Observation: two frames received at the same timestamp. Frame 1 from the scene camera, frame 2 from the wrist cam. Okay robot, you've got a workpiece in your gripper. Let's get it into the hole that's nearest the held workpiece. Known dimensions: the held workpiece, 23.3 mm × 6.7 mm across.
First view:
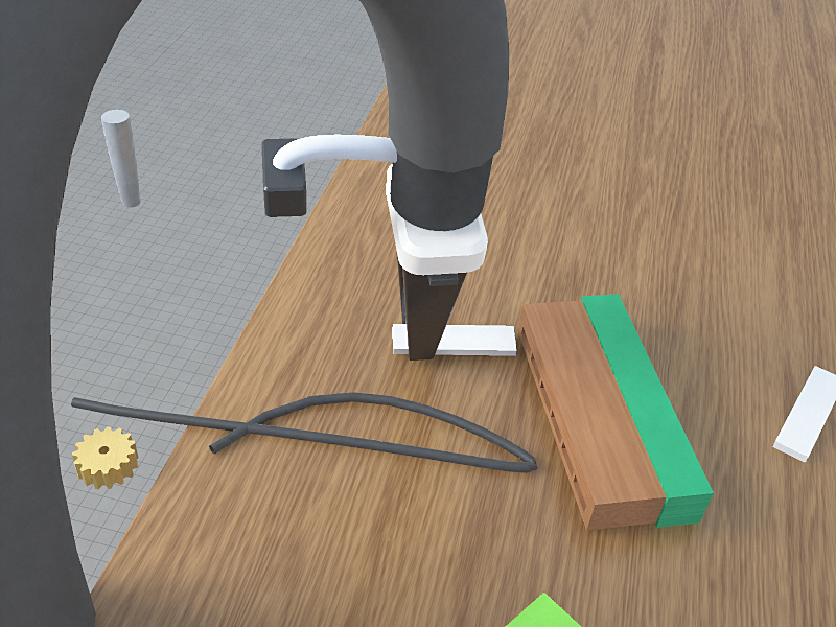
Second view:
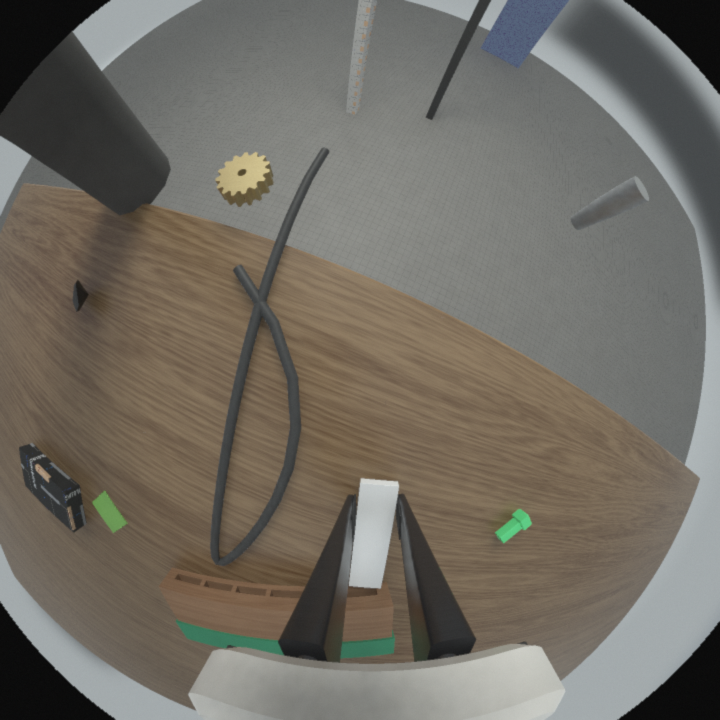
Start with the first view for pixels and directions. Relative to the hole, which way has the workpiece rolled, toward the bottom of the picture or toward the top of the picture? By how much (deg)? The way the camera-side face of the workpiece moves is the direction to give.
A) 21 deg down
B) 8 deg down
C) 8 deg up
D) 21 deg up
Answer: B
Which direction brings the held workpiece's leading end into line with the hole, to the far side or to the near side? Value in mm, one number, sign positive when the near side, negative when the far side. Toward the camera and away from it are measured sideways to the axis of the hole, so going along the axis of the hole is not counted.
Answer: 4.1
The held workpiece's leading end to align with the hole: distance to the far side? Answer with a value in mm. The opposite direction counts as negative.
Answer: -4.1
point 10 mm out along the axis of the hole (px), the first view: (513, 342)
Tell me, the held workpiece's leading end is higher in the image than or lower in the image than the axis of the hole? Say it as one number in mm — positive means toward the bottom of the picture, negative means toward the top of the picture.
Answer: -1.0
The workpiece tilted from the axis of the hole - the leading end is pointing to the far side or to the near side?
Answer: near side
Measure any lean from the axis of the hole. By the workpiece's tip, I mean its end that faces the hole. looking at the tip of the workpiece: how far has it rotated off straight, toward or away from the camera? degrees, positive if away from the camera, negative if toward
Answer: -5°
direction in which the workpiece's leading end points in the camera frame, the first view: [1.00, 0.02, 0.07]
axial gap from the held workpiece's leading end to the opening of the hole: 7.8 mm
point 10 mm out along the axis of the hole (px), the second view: (360, 585)
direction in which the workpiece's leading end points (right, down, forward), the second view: [-0.10, 0.99, -0.01]
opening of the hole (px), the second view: (360, 593)
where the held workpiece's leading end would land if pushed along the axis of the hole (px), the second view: (365, 590)
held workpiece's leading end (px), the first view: (514, 340)
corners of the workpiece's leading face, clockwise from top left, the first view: (513, 325), (516, 350), (515, 355), (512, 331)
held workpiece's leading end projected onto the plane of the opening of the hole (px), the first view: (524, 340)
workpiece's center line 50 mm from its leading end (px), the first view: (448, 339)
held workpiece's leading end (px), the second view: (364, 584)
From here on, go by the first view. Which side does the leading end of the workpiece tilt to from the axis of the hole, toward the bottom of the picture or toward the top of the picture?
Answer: down
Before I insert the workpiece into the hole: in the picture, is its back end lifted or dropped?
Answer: Lifted
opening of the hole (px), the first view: (526, 341)
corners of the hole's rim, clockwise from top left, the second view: (344, 590), (376, 588), (377, 595), (344, 597)
